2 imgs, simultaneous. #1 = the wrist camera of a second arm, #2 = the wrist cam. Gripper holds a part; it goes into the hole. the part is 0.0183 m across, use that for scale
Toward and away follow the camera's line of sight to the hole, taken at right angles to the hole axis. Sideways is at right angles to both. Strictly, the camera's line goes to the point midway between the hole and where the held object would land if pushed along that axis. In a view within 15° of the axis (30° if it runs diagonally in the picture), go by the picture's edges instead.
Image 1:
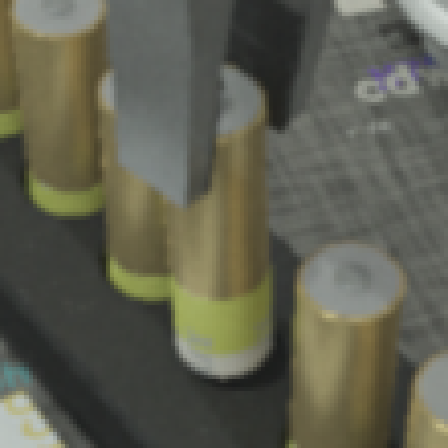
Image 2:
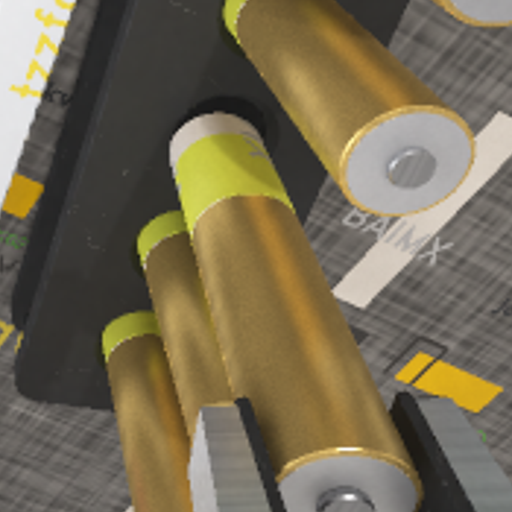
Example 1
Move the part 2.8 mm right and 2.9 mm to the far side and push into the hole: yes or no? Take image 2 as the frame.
No. Tilt the part's tail end 4.2° right, pivoting on its leading end. Then make that move, and push it straight in.
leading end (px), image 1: (224, 339)
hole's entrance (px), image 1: (242, 348)
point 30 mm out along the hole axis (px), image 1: (243, 242)
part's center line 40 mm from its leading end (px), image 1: (216, 201)
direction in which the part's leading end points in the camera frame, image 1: [-0.05, 0.63, 0.77]
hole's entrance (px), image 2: (224, 139)
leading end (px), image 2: (214, 150)
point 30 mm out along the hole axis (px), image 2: (281, 248)
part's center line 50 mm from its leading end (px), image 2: (299, 382)
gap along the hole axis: 5.0 mm
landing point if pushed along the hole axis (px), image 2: (207, 134)
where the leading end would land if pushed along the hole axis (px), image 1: (224, 355)

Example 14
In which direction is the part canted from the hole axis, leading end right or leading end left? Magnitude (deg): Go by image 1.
right, 2.2°
